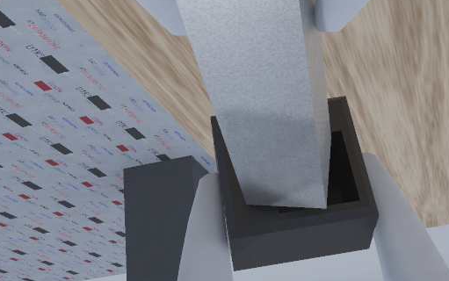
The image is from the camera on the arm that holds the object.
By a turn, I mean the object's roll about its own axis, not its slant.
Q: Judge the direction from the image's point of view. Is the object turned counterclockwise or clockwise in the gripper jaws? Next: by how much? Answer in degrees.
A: 7 degrees clockwise
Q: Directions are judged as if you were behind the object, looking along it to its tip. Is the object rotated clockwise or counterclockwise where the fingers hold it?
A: clockwise
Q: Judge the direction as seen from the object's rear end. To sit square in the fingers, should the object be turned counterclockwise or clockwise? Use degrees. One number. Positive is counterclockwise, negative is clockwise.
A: 7
